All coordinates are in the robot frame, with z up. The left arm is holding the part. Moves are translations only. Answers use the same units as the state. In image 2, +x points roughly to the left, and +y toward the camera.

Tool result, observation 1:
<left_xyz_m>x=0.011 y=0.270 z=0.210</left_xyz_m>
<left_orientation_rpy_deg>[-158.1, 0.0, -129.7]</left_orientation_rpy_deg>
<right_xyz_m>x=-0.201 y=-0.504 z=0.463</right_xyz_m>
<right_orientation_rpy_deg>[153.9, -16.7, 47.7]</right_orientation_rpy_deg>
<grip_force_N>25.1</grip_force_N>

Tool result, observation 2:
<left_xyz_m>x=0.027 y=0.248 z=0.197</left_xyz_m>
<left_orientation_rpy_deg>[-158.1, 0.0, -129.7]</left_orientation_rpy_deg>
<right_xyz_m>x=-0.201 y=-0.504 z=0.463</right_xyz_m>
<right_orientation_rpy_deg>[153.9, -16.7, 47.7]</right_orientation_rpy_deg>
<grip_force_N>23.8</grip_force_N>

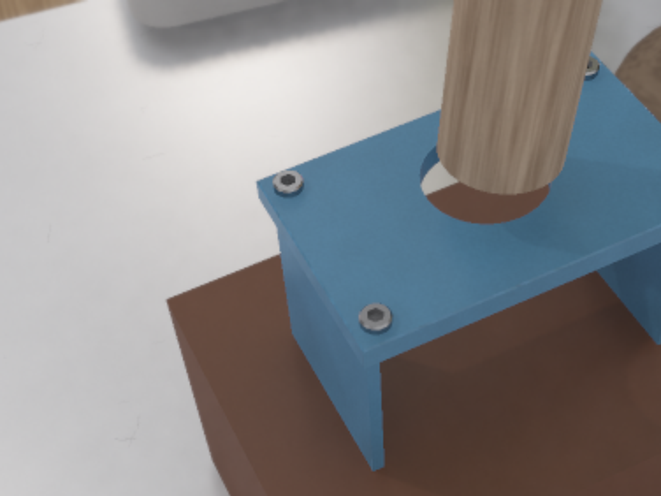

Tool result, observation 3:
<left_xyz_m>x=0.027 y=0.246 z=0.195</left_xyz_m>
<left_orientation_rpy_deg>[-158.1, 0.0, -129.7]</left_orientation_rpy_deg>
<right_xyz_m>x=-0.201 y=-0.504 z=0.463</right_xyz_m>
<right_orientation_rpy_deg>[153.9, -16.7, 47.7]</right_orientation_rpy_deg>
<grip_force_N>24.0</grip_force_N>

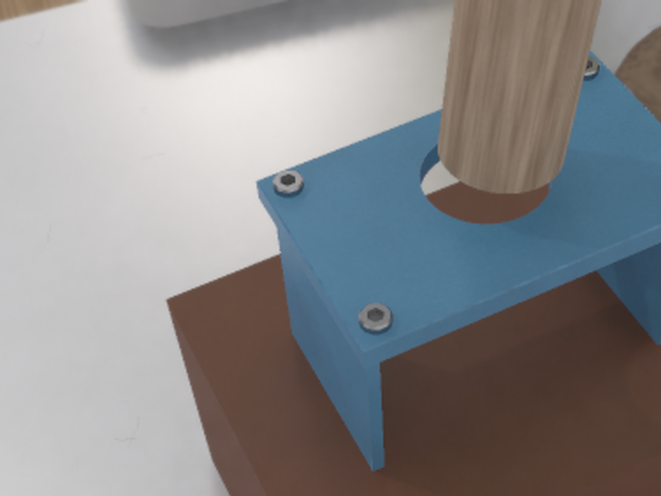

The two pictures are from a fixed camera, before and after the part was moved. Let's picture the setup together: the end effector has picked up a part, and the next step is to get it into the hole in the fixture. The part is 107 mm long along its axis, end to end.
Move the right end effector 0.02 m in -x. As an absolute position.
x=-0.221 y=-0.504 z=0.463
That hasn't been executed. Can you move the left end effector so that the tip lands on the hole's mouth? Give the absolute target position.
x=0.030 y=0.245 z=0.187
